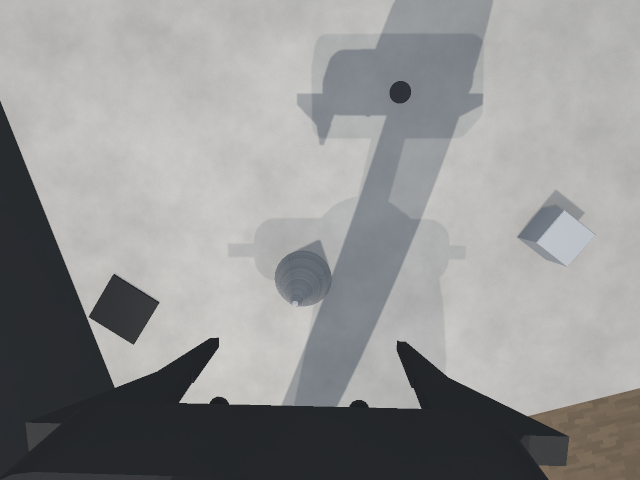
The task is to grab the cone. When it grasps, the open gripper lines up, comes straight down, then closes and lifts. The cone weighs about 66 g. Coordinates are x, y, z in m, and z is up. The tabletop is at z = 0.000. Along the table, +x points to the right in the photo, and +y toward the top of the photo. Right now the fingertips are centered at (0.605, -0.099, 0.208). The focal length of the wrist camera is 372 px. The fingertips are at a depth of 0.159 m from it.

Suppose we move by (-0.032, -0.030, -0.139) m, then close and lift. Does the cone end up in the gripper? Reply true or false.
false

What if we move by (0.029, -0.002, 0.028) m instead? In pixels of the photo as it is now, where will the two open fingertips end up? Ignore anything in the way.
(275, 382) and (493, 387)

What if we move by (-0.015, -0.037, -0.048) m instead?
(220, 367) and (353, 370)

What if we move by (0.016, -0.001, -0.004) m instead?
(258, 340) and (432, 343)

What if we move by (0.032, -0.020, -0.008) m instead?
(296, 377) and (464, 381)
